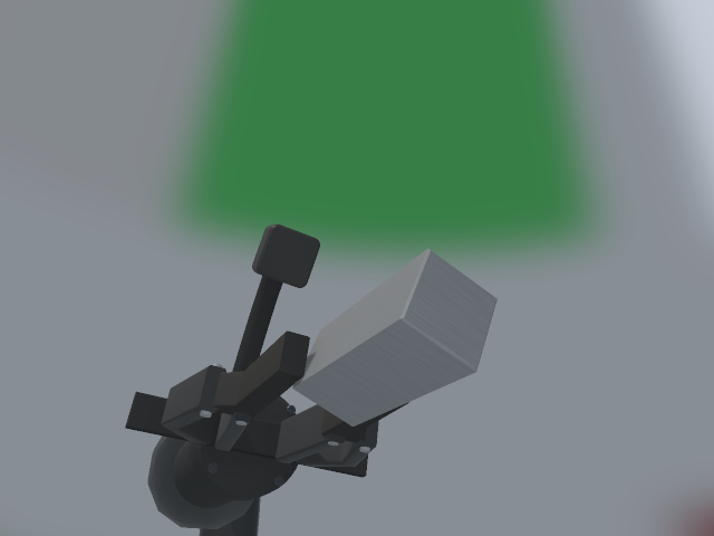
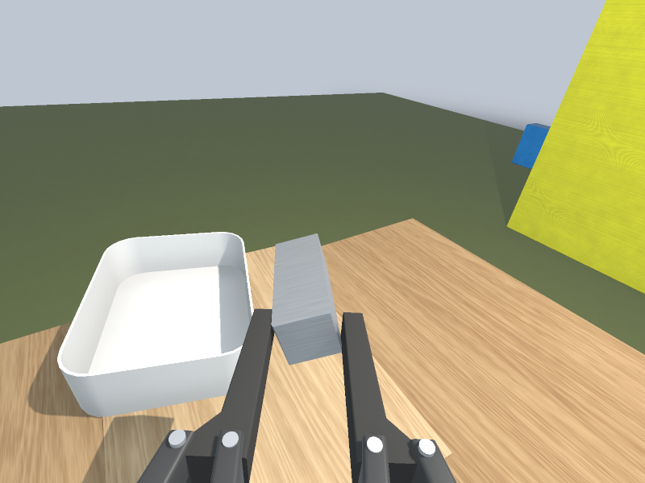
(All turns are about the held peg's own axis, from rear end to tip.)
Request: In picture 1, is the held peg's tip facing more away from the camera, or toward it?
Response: Toward
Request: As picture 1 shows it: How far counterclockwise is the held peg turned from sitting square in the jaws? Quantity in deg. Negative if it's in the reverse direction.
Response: -17
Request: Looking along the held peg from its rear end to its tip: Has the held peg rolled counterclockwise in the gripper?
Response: Yes
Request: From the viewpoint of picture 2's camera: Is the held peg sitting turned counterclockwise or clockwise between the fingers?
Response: Counterclockwise
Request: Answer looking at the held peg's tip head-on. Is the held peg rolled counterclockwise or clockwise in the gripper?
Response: Clockwise
